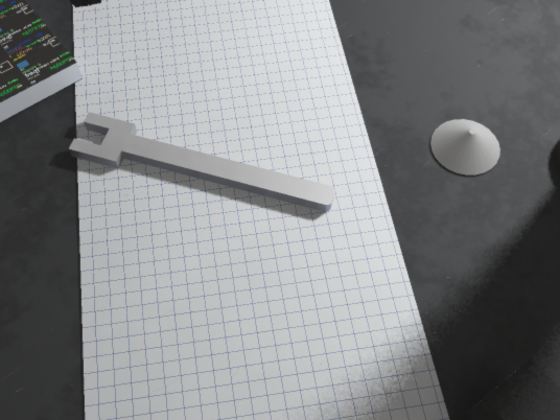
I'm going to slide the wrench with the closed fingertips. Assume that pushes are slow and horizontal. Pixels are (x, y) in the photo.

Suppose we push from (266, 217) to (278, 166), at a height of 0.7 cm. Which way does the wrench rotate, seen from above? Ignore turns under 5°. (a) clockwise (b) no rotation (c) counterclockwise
c
